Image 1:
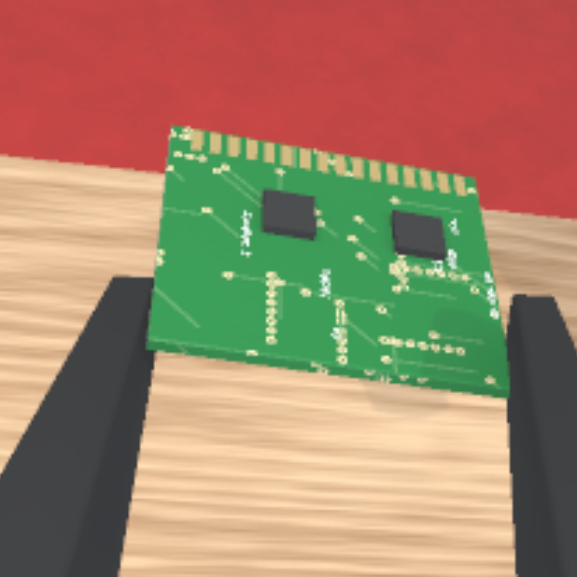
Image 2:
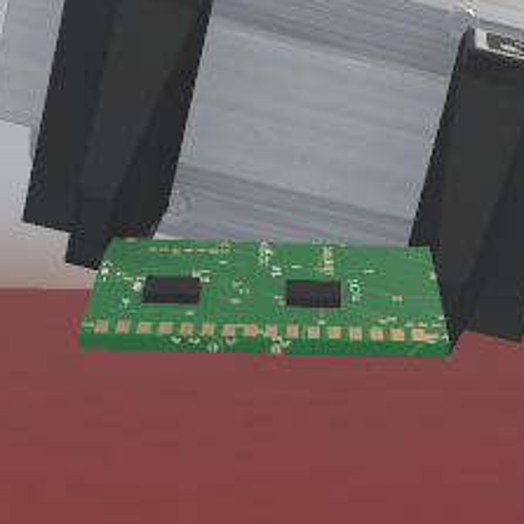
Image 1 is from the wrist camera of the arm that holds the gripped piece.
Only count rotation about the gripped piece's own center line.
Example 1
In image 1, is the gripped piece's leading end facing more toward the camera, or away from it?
Away
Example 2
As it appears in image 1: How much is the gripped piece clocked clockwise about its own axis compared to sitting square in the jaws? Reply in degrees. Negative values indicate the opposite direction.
11
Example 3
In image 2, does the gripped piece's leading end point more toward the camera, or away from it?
Toward
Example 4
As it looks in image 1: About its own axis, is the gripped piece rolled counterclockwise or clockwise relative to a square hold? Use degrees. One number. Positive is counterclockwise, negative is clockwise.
-11
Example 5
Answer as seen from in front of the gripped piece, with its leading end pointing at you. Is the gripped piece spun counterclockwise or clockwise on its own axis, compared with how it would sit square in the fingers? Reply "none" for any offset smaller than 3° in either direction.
Counterclockwise
